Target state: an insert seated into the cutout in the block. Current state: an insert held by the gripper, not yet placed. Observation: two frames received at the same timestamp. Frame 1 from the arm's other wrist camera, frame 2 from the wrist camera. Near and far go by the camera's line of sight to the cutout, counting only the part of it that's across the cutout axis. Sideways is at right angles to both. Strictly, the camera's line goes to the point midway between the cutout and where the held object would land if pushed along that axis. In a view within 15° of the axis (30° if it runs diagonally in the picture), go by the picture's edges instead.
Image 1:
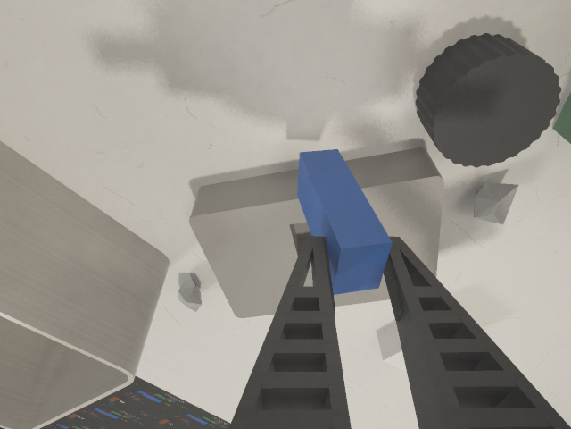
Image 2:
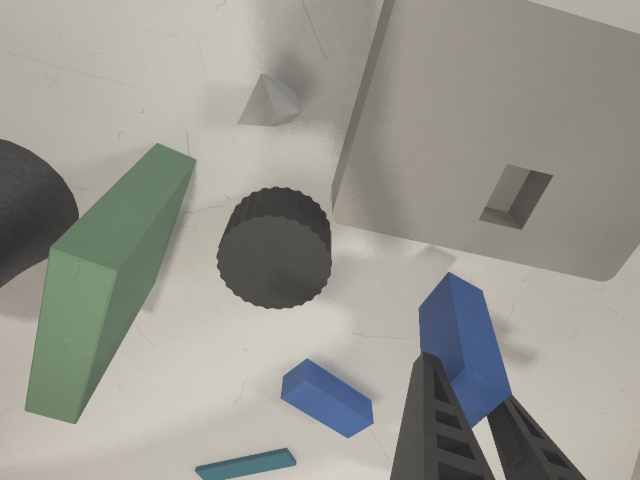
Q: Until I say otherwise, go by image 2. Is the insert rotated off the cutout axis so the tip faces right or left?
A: right

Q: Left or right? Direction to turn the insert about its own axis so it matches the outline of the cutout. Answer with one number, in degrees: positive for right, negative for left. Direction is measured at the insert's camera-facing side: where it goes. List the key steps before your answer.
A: Across its tip, its midline runs from [433, 290] to [466, 308]
Matched to the cutout, that would run from [431, 293] to [468, 305]
So it's rolled about 13° right
Final answer: -13

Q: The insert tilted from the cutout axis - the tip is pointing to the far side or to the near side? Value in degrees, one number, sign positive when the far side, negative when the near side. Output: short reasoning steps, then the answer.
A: Tip at [449, 299]
50 mm back along its center line: [465, 399]
If it were straight, that would be at [492, 412]
The difference has a component of 19.5 px to the near side
At about 2.32 px/mm, that's 19.5 / 2.32 = 8.4 mm
Its back end leans asin(8.4 / 50) = 10° that way, so its tip points to the far side
Final answer: 10

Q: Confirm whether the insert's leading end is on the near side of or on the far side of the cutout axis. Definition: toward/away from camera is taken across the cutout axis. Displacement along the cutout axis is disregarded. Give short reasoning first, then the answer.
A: Image 2: tip at [449, 299], cutout at [514, 198]
Image 1: tip at [316, 172], cutout at [311, 238]
Let g be the gap along the axis, d the offset away from image 2's camera, and s the offset to the right in image 2
s ≈ -37.4 mm
In image 2 it looks 16.7 mm out along the axis: 0.57 g + 0.8 d + 0.16 s = 16.7
In image 1 it looks -25.6 mm out along the axis: 0.69 g - 0.43 d + 0.58 s = -25.6
Solving: g = 8.3 mm, d = 22.4 mm
Final answer: far side

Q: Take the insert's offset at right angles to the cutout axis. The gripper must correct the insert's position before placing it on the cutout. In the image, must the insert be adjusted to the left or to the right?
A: To the right

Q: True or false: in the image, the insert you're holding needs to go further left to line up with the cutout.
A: False
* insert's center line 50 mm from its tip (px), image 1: [360, 267]
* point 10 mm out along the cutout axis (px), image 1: [312, 253]
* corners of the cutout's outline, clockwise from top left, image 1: [289, 224], [325, 218], [331, 252], [297, 257]
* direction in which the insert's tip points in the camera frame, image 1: [-0.19, -0.64, 0.74]
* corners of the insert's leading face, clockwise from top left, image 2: [448, 271], [482, 290], [450, 325], [418, 307]
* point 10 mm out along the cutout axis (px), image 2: [526, 211]
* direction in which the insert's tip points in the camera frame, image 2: [0.18, -0.44, 0.88]
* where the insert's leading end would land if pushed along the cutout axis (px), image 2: [444, 286]
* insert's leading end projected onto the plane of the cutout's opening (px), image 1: [315, 161]
